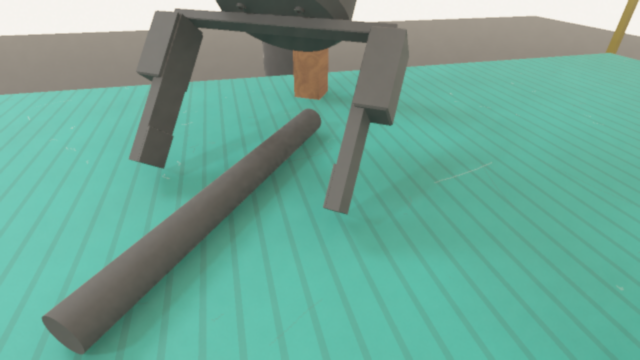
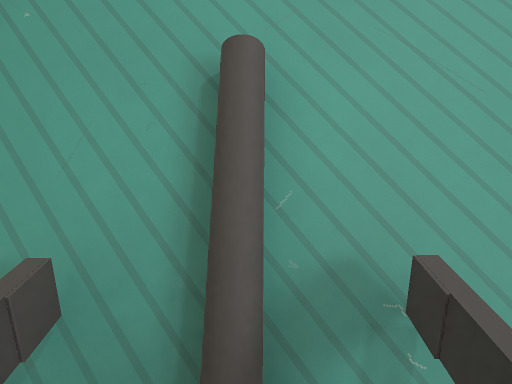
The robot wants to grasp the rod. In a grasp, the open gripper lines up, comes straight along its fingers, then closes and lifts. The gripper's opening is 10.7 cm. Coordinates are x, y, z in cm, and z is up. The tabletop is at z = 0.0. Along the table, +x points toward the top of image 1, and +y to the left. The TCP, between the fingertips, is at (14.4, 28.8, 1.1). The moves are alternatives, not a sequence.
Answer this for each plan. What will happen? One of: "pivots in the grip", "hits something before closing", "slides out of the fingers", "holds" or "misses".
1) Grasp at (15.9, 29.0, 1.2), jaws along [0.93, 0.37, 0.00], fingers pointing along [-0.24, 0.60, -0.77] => slides out of the fingers
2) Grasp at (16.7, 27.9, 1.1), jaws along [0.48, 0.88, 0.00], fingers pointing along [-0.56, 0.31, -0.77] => holds
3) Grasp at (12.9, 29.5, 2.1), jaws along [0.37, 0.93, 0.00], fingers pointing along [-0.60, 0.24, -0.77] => slides out of the fingers
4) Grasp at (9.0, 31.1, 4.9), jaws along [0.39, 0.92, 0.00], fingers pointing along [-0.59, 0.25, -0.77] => misses
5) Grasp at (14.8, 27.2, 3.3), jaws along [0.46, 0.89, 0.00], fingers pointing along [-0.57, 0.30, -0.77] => misses
